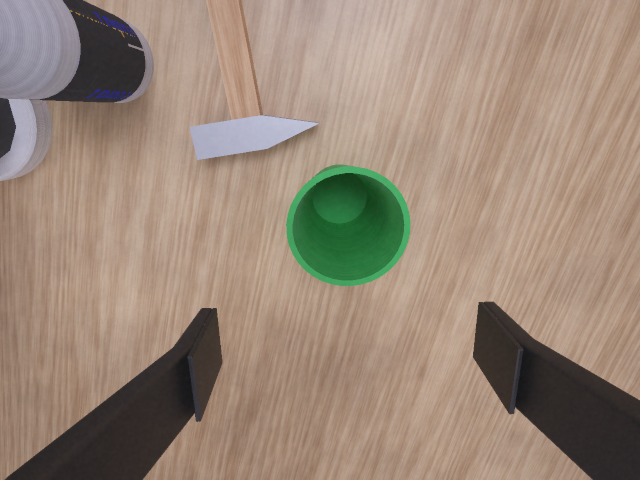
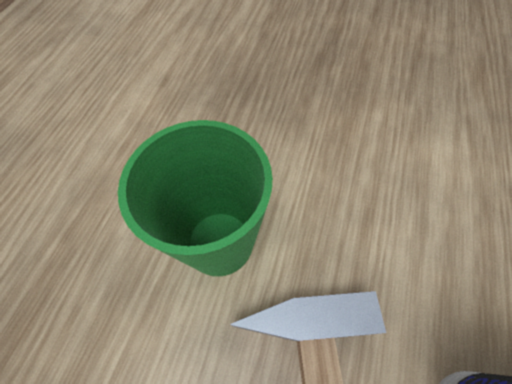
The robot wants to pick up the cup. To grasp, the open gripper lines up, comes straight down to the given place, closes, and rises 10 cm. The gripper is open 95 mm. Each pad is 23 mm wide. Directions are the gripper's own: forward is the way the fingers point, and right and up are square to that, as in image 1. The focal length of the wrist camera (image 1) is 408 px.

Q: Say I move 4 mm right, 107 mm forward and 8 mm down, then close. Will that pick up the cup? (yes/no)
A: yes
